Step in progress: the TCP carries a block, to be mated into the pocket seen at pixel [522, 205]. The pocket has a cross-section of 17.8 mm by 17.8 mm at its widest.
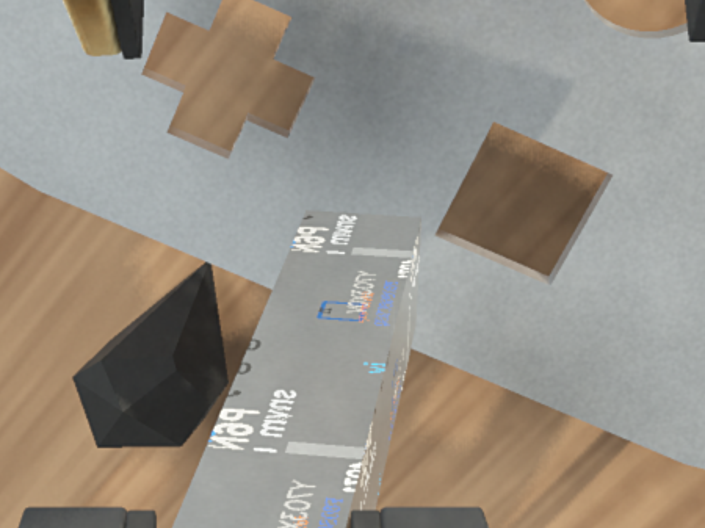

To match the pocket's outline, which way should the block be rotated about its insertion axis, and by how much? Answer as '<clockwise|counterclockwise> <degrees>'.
clockwise 23

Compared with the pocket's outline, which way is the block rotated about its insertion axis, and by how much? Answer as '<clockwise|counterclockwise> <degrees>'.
counterclockwise 23

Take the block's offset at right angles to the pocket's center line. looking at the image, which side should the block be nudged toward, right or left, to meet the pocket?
right

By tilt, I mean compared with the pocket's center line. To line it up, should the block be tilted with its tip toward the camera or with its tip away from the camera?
Tilt it 3° with its tip toward the camera.

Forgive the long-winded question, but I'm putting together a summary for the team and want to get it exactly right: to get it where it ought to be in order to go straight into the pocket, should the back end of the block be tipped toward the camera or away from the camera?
Away

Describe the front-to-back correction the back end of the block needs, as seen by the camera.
Leaning away from the camera

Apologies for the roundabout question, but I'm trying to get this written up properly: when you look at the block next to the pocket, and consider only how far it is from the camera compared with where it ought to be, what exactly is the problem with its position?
It's too close to the camera

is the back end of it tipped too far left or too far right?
left

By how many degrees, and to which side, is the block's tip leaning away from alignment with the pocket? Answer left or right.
5 degrees, right

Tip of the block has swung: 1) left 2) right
2
